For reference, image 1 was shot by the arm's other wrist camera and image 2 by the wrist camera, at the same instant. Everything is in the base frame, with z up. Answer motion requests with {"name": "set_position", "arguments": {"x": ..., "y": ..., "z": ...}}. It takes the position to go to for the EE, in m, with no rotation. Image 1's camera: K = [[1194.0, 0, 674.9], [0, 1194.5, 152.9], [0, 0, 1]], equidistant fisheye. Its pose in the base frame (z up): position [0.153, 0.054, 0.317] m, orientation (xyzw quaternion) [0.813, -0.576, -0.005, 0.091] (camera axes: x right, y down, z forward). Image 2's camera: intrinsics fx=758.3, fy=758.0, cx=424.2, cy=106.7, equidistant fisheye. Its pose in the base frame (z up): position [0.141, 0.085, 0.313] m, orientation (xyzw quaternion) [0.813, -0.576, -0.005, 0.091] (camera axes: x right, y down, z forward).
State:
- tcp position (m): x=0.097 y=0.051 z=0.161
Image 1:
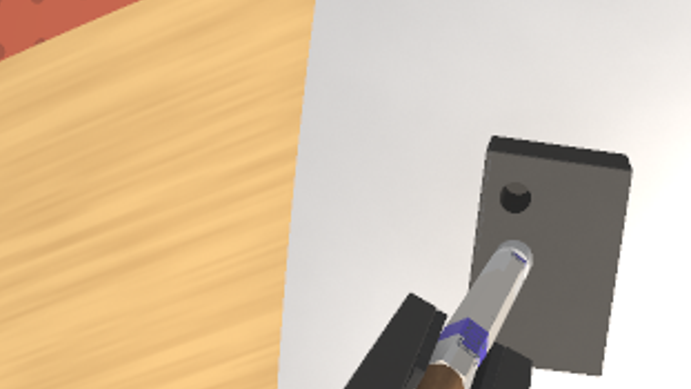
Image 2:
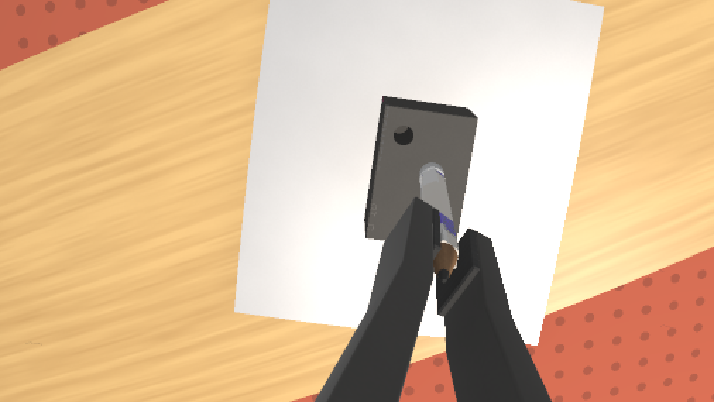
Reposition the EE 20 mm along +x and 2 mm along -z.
{"name": "set_position", "arguments": {"x": 0.117, "y": 0.051, "z": 0.159}}
